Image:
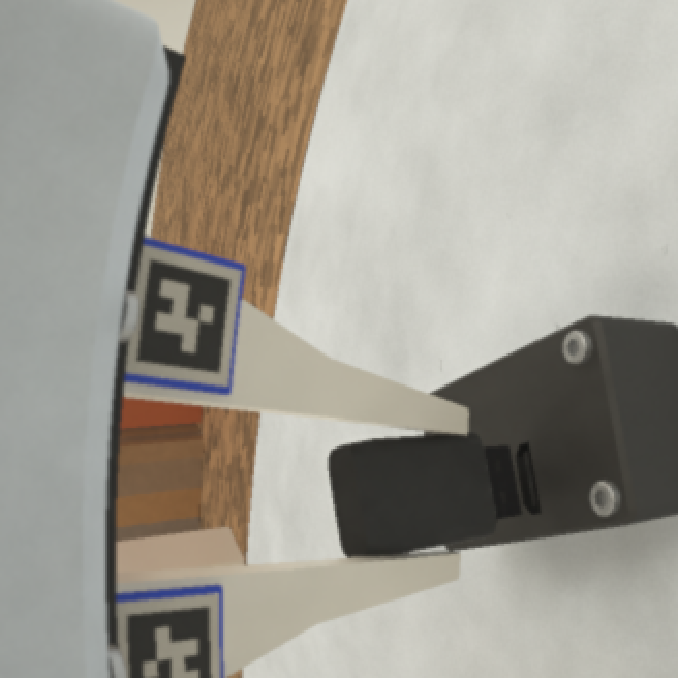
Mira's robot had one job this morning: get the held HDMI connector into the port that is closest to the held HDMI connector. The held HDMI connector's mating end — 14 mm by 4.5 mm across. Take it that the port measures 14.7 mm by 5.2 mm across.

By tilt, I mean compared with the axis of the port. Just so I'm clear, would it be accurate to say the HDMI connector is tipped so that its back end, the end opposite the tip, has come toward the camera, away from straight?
Yes

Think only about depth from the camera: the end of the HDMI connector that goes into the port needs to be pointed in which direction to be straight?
Toward the camera
